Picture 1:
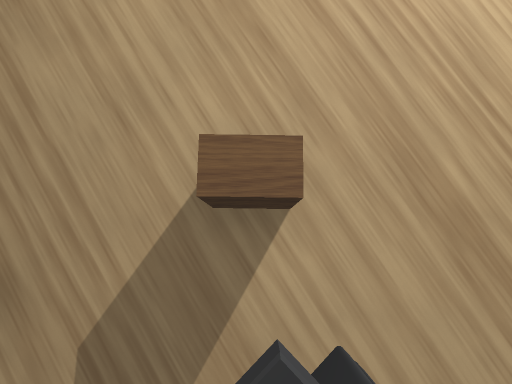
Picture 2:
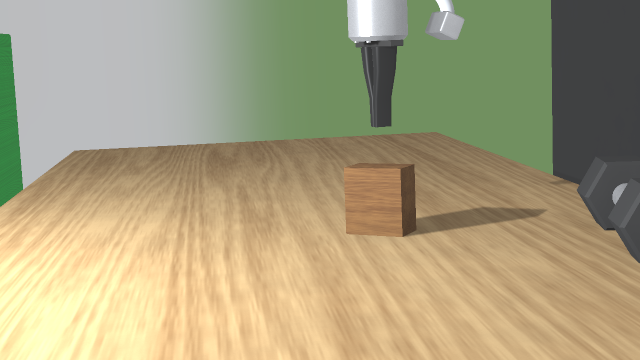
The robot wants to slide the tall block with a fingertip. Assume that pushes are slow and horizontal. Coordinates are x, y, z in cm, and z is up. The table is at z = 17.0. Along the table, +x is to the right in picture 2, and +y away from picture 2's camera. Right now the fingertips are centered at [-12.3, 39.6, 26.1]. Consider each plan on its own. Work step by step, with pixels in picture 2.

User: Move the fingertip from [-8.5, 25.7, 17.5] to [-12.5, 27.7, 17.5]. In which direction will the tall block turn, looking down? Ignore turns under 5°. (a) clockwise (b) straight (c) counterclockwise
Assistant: Center of mass: [380, 199]
Path: [436, 233] to [390, 230]
Looking along the push, its line passes 1.4 cm left of the center of mass.
Pushing on the left turns it clockwise.
Answer: a

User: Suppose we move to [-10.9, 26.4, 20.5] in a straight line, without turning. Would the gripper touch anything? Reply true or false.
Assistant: Path of the gripper's tip: [381, 126] to [408, 200]
Height above the table: 9.1 cm to 3.5 cm
After 8.4 cm, a finger hits the tall block at [390, 163].
Answer: true
